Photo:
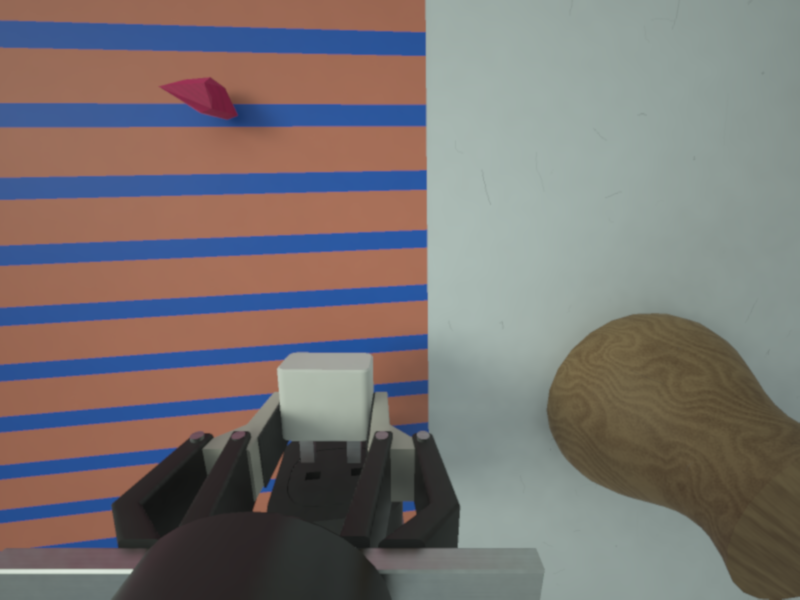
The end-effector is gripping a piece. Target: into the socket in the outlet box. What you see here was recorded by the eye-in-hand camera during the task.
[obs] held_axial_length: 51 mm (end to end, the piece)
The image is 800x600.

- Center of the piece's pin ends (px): (331, 460)
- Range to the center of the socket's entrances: 18.3 cm
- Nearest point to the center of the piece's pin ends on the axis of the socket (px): (334, 458)

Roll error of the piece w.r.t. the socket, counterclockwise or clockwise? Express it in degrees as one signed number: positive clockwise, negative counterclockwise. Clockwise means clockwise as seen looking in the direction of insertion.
7

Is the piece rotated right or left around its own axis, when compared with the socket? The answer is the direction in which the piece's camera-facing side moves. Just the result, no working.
Left

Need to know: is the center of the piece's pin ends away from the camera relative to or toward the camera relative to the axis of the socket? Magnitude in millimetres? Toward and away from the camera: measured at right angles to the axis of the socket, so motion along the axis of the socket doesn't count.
1.1 mm toward

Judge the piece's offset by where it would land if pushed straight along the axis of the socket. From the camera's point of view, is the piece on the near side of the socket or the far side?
The near side.

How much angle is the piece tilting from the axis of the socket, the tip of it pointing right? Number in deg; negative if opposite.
-1

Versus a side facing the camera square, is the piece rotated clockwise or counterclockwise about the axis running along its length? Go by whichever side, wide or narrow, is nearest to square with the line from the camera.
Clockwise
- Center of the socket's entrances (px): (335, 473)
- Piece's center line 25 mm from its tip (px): (329, 414)
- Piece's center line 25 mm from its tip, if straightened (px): (328, 415)

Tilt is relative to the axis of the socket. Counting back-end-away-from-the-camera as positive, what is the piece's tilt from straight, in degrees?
2 degrees

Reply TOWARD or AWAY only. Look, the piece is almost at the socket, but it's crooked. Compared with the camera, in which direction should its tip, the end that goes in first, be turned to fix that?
AWAY
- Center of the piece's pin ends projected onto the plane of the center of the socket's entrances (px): (332, 475)
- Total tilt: 2°
